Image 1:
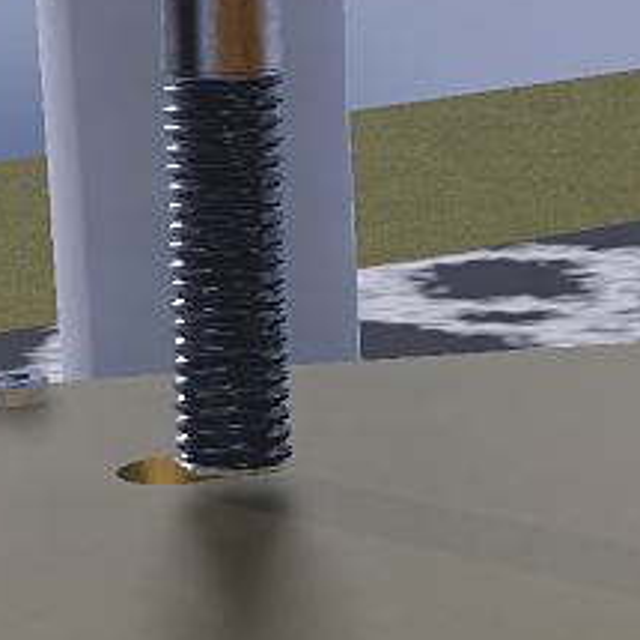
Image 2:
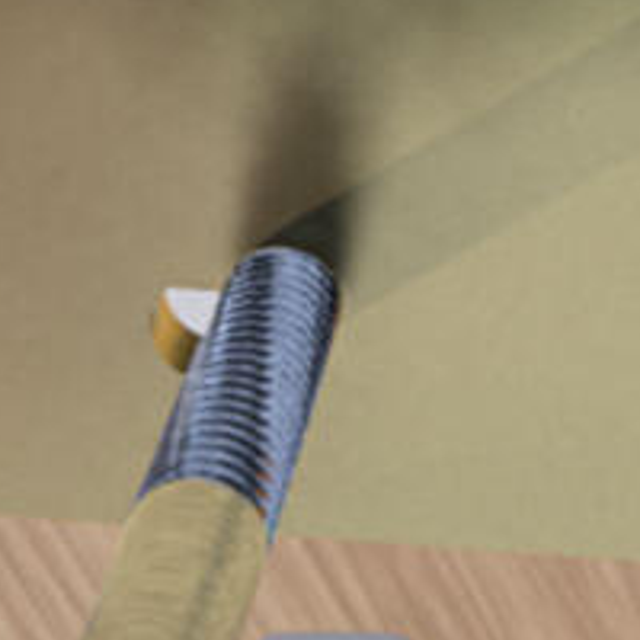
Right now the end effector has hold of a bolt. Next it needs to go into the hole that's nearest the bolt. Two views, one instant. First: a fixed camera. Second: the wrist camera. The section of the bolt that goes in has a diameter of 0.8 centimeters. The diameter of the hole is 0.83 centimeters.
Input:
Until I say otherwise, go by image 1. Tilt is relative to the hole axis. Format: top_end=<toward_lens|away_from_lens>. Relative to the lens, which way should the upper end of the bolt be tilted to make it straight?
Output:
top_end=toward_lens
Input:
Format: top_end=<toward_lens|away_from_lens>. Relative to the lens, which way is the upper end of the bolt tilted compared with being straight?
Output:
top_end=away_from_lens
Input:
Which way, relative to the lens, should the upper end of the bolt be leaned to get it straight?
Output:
Toward the lens
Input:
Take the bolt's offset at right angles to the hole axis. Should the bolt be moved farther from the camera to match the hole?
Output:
Yes
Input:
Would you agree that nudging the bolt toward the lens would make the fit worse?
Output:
Yes
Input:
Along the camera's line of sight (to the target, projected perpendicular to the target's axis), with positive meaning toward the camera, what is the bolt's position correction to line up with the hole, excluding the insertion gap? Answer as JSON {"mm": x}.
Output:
{"mm": -4.6}
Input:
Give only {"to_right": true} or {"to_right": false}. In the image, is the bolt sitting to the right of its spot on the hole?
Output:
{"to_right": true}
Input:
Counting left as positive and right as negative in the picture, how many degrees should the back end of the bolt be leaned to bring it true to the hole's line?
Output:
2°
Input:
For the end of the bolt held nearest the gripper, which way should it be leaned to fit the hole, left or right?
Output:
left
